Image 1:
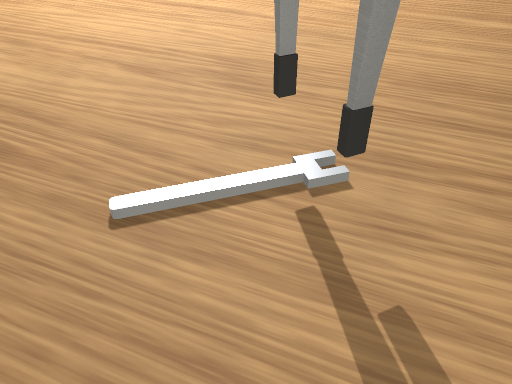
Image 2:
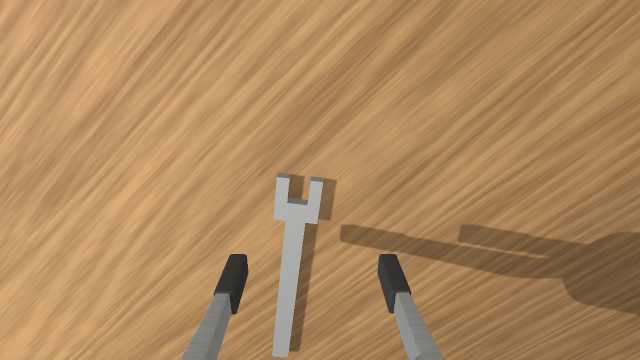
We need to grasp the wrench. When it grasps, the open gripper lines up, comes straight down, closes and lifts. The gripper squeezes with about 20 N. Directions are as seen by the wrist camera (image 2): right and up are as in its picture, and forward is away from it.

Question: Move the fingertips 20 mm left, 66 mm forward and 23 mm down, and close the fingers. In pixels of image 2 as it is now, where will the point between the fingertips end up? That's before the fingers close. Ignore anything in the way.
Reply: [289, 270]

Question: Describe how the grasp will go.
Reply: It's held firmly, and lifts cleanly.
